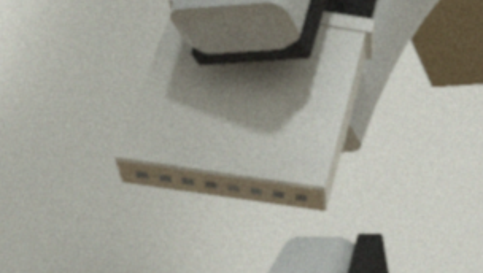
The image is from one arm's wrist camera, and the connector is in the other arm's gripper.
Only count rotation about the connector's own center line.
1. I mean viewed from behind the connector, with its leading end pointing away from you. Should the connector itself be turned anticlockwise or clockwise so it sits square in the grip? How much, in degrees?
19° clockwise

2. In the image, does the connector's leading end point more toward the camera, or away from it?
Toward

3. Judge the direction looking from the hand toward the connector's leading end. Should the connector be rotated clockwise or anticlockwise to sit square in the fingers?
Clockwise
